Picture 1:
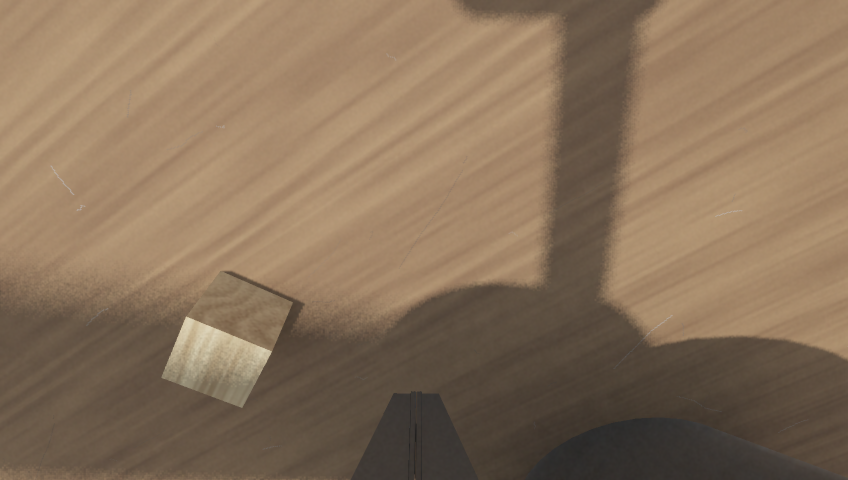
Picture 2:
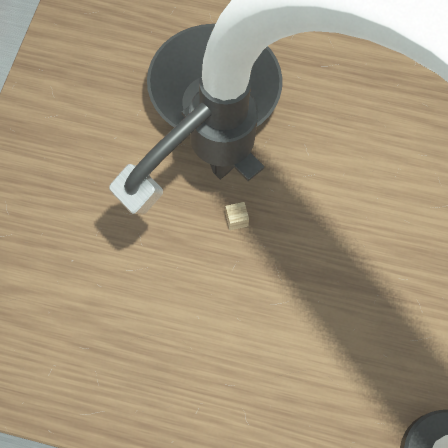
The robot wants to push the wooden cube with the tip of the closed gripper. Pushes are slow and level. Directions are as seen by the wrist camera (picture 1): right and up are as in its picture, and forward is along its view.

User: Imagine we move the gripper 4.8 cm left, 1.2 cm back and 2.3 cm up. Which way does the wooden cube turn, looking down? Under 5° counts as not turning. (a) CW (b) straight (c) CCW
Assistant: c

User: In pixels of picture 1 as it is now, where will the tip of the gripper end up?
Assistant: (223, 331)
